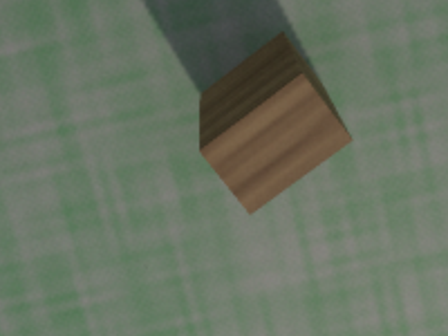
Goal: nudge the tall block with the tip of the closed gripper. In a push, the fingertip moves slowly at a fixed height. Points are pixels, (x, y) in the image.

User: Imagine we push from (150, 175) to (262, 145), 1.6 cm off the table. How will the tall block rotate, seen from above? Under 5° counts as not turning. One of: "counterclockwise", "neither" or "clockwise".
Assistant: counterclockwise
